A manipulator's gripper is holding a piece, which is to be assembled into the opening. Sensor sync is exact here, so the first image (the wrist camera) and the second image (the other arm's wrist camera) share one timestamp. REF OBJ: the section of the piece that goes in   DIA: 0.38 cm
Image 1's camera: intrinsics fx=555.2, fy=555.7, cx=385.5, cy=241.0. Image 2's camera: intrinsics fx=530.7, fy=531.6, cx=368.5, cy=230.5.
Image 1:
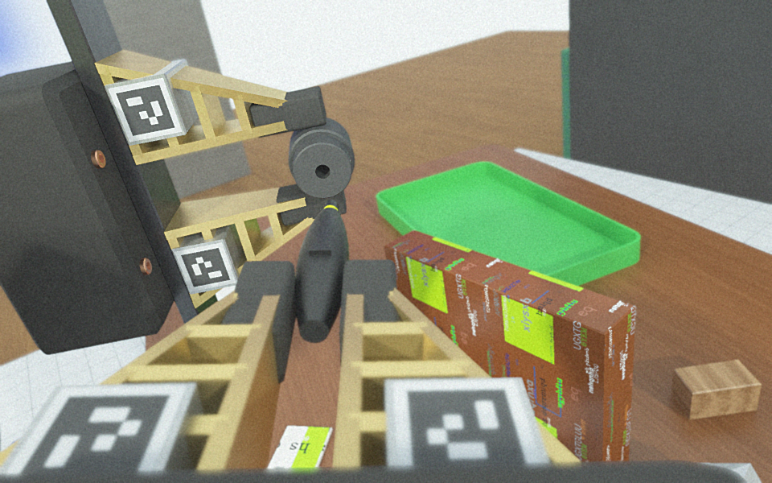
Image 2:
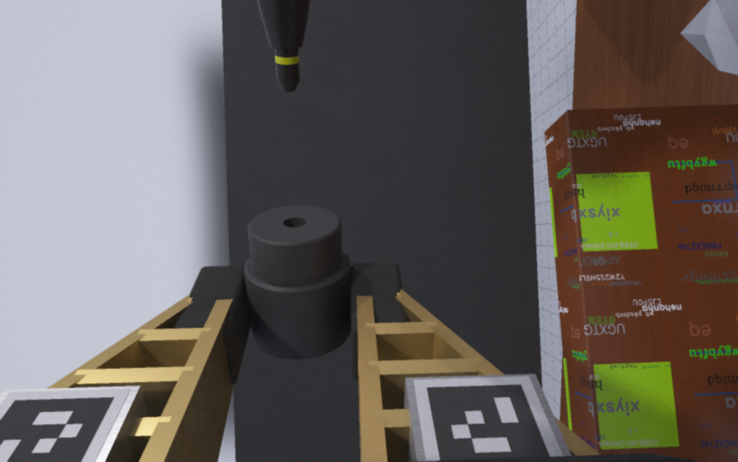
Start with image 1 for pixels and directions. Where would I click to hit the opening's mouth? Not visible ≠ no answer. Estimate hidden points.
[322, 171]
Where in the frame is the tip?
[331, 204]
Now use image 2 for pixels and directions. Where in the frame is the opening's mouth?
[294, 222]
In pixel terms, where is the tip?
[288, 89]
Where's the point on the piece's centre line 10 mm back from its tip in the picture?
[285, 26]
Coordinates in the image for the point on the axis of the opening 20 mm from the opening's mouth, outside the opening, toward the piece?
[286, 113]
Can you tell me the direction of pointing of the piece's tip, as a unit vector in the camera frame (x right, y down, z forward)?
[-0.03, 0.85, 0.53]
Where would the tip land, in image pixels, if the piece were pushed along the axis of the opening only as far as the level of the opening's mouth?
[297, 219]
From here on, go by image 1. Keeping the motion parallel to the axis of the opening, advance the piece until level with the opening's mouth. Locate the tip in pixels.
[328, 172]
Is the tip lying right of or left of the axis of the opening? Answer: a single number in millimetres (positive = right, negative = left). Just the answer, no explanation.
1.5
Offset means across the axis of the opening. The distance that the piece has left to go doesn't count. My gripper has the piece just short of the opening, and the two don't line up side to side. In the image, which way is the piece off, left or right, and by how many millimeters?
Right, 1.5 mm
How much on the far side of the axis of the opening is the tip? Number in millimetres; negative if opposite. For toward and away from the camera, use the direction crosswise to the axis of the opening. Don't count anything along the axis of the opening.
0.2
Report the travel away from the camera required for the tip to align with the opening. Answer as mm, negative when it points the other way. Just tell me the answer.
-0.2
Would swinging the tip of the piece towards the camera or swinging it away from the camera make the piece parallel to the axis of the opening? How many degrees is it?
Away, 2.3 deg
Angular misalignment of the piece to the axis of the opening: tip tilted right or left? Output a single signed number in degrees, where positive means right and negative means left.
6.1
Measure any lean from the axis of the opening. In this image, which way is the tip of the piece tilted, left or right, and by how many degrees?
Right, 6.1 degrees
